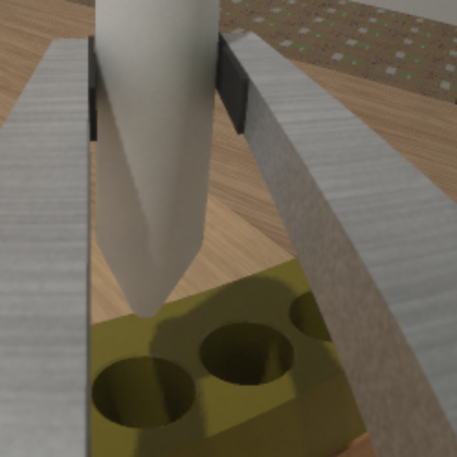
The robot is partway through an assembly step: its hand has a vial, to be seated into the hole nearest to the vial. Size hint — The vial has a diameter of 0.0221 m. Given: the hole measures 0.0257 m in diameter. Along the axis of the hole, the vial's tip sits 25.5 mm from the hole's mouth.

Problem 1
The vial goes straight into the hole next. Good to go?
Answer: Yes. It's lined up and straight, so push it straight in.
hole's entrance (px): (143, 388)
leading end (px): (145, 309)
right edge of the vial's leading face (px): (157, 310)
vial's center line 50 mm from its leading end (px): (155, 99)
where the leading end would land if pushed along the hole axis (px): (143, 385)
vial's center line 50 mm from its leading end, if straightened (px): (145, 97)
